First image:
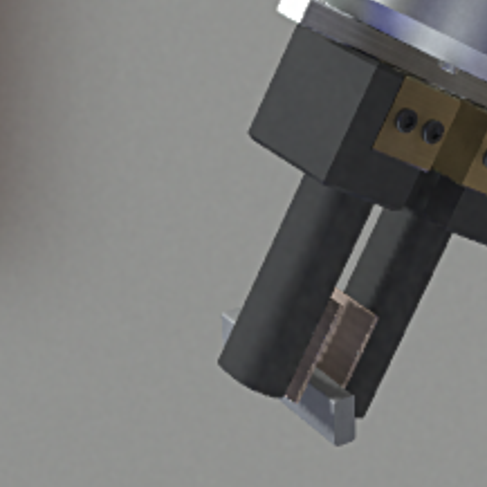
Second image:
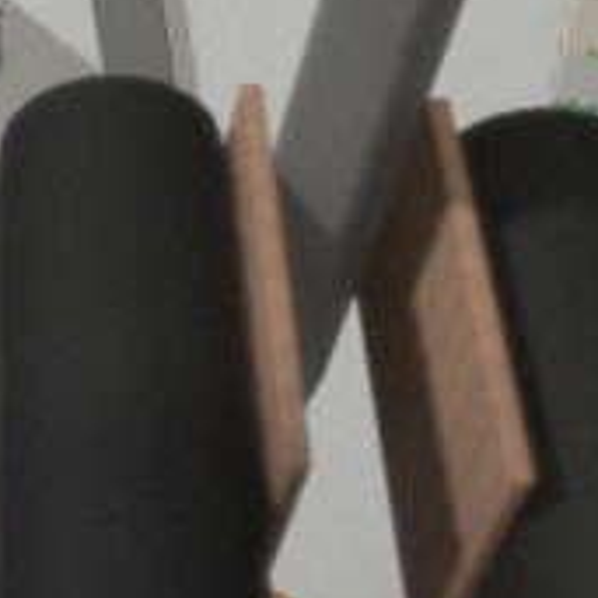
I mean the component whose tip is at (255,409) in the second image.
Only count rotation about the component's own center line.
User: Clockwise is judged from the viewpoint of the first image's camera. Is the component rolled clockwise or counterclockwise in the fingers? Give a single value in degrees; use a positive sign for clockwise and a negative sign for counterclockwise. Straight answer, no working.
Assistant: -31
